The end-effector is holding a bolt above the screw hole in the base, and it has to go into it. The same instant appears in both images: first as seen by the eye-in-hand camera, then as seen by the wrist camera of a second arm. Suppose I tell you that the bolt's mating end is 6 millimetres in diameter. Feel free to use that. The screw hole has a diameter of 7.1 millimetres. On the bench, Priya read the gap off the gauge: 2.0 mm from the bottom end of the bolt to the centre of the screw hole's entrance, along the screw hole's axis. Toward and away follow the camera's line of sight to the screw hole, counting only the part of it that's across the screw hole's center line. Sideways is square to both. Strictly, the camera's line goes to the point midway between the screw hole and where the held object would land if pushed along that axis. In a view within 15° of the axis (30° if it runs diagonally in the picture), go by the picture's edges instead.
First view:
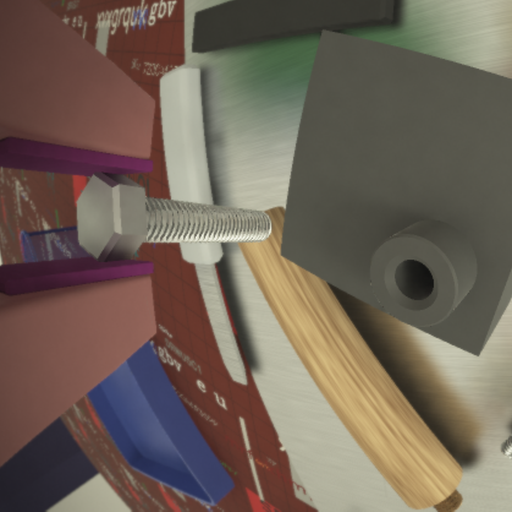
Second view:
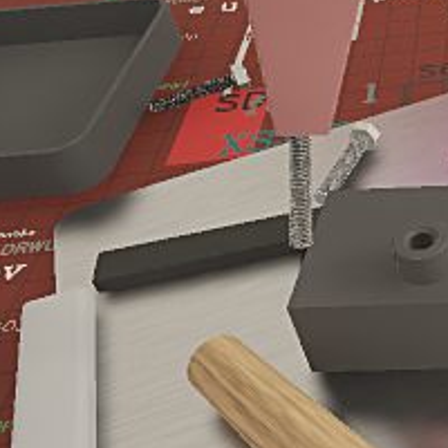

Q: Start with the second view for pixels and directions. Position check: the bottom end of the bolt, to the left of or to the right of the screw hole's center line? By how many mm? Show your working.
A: Tip at (301, 243), screw hole at (420, 238)
Gap along the axis ≈ 2.0 mm
Pushed straight in, it lands at (303, 249)
Its miss has a component of 116.0 px to the left
Scale that way ≈ 3.77 px/mm
Offset = 116.0 / 3.77 = 30.8 mm
Final answer: left, 30.8 mm
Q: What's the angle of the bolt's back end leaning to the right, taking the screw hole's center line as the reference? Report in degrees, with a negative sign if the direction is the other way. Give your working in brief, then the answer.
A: Tip at (301, 243)
20 mm back along its center line: (300, 173)
If it were straight, that would be at (280, 186)
The difference has a component of 21.9 px to the right
At about 3.98 px/mm, that's 21.9 / 3.98 = 5.5 mm
Its back end leans asin(5.5 / 20) = 16° that way, so its tip points to the left
Final answer: 16
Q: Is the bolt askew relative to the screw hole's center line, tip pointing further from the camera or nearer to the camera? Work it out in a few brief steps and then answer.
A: If it were straight, the bolt would be seen about 51° from end-on
It's seen about 67° from end-on
Its back end leans 67 - 51 = 16° further from the camera, so its tip points nearer to the camera
Final answer: nearer
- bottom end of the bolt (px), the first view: (259, 226)
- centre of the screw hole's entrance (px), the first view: (410, 283)
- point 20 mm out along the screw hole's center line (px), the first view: (339, 341)
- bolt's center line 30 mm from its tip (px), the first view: (146, 219)
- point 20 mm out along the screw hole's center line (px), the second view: (406, 180)
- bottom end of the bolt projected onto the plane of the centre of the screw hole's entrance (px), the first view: (267, 223)
